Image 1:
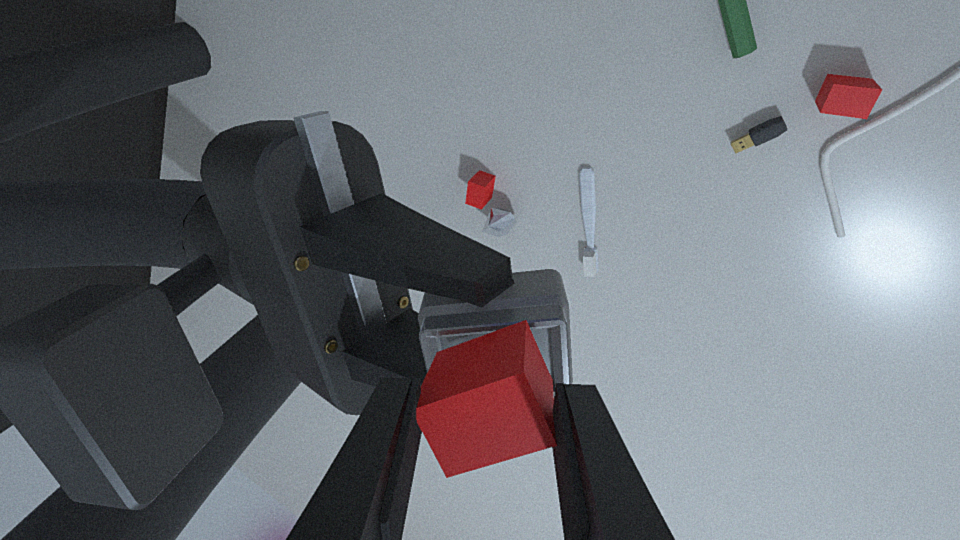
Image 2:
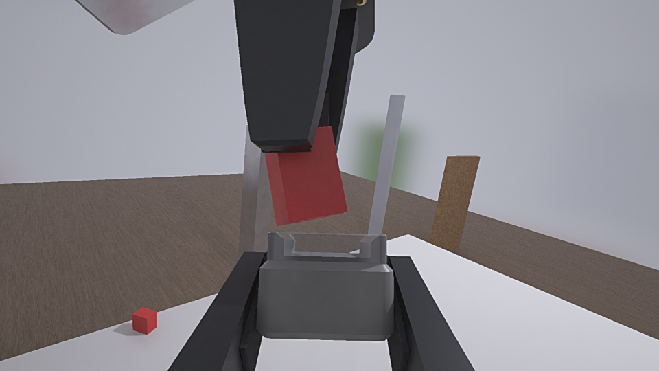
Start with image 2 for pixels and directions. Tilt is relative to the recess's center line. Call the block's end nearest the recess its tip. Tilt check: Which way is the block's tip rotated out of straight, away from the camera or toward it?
The tip is rotated 3° away from the camera.
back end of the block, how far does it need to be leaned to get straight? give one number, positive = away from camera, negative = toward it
+3°
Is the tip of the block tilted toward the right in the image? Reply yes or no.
yes
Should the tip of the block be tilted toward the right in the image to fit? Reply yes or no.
no
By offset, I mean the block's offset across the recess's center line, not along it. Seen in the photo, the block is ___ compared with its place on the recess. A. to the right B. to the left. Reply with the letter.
B
